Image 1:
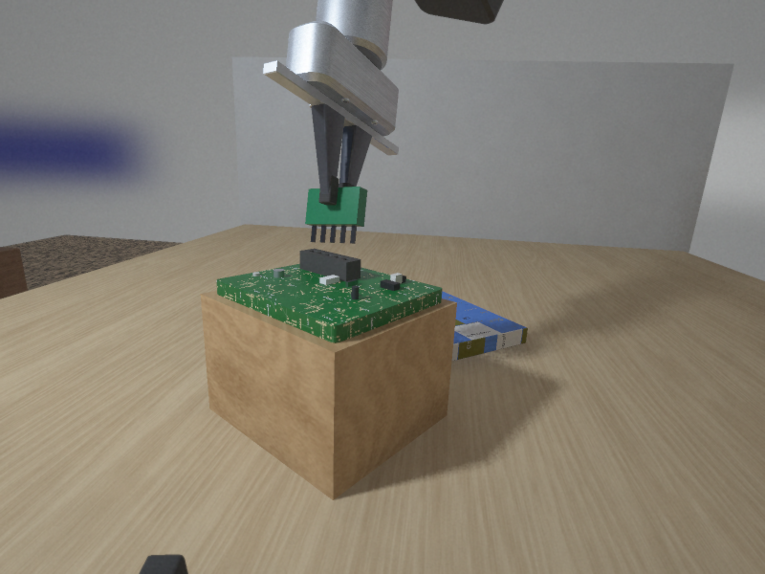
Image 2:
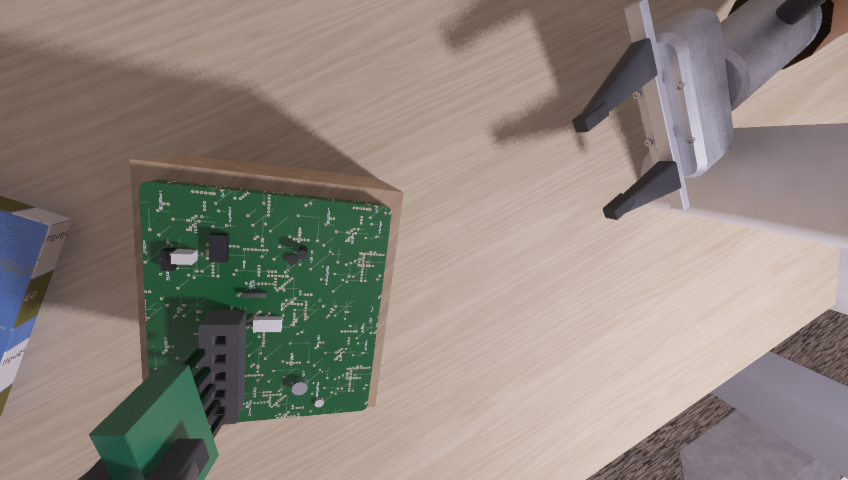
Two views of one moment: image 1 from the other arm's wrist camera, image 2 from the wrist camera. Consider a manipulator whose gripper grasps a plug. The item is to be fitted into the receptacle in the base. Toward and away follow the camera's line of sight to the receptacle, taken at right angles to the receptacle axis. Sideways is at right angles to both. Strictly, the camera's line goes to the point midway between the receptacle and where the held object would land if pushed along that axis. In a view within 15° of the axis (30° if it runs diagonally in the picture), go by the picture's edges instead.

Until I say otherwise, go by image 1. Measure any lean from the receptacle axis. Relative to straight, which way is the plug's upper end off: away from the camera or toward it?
Its upper end is off away from the camera.
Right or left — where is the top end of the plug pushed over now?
It is pushed over to the right.
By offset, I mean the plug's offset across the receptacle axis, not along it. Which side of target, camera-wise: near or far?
Near.
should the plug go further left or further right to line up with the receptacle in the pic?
further left
